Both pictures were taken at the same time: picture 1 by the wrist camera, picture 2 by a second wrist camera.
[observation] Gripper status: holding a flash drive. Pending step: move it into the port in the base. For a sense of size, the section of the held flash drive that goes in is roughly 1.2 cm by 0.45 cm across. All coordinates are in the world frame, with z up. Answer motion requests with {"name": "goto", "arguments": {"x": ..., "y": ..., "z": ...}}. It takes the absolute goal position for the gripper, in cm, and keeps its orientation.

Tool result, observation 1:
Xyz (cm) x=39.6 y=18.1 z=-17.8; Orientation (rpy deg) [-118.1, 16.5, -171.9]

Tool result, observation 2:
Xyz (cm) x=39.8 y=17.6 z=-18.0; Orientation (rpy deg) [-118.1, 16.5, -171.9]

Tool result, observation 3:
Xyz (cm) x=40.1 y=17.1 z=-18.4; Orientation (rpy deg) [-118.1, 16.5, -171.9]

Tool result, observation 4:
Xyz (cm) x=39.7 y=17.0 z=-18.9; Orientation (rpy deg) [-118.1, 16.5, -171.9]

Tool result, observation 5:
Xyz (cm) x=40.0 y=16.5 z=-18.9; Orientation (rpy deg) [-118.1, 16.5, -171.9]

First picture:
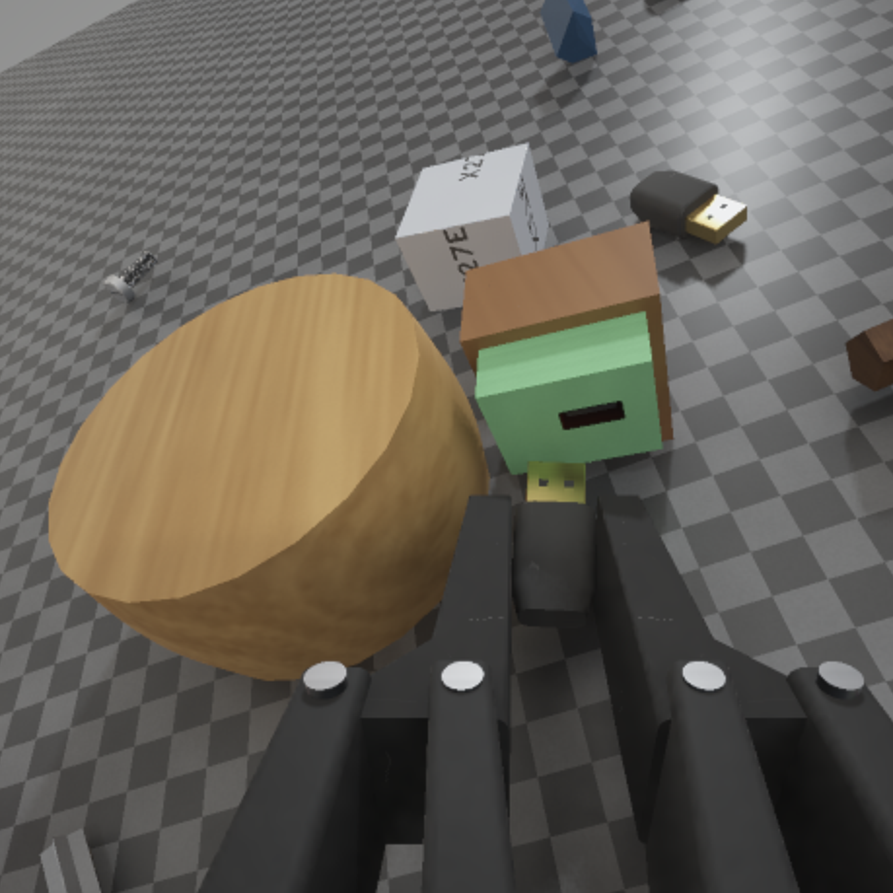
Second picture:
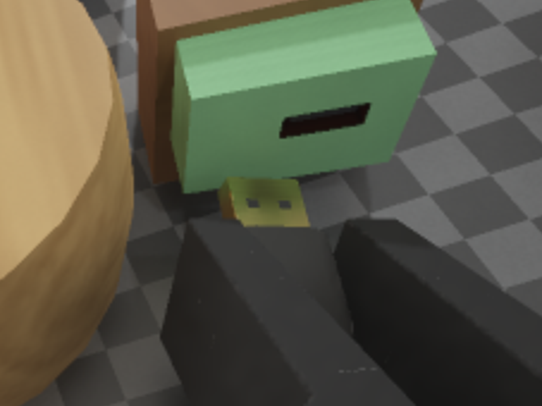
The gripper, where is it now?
x=40.0 y=16.5 z=-18.9

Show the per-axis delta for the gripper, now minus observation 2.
x=0.2 y=-1.1 z=-0.9
